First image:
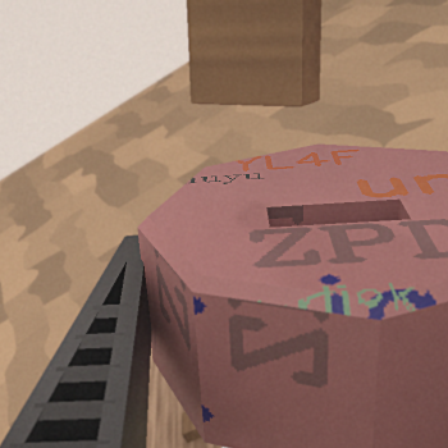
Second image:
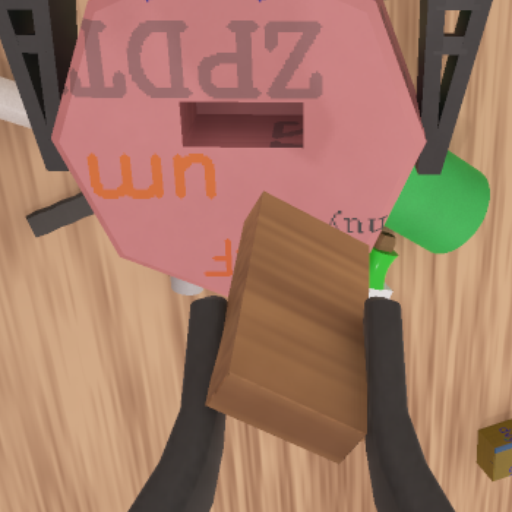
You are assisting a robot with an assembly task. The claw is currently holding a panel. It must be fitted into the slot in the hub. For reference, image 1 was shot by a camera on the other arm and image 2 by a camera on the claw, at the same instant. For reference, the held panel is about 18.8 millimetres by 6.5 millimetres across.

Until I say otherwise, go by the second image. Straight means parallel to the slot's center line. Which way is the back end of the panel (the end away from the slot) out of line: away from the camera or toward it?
Away from the camera
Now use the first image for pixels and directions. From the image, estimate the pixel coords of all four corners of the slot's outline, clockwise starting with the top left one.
[266, 207], [399, 199], [411, 219], [269, 227]
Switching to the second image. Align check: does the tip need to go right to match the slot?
no
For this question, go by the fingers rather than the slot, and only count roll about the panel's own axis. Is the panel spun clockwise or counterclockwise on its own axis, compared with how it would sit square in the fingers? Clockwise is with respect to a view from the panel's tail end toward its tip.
clockwise
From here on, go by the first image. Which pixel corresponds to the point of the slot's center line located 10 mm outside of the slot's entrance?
[337, 146]
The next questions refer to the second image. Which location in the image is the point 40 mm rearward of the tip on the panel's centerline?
[286, 414]
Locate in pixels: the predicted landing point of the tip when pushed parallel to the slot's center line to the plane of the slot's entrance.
[310, 197]
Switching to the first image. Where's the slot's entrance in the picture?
[336, 213]
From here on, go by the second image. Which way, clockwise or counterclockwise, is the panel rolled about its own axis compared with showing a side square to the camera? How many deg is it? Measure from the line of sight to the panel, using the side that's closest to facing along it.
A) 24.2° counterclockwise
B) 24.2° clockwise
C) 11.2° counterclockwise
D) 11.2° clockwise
B
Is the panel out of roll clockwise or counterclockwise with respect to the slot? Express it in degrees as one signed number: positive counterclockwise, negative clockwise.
-30.1
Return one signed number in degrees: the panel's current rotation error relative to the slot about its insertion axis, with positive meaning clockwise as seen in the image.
30.1
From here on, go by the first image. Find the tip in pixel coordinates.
[253, 102]
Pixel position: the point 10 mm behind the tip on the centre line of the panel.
[252, 33]
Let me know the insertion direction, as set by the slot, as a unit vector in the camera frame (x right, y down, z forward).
[0.09, 0.87, 0.49]
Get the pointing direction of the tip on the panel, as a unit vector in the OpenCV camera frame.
[0.06, 0.92, 0.38]
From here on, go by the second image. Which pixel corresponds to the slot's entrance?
[242, 125]
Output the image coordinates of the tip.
[307, 233]
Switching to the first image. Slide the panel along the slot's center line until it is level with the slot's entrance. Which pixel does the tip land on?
[256, 187]
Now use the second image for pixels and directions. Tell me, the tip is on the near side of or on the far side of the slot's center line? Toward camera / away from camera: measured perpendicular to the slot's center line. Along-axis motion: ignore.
far side
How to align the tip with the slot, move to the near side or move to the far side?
near side
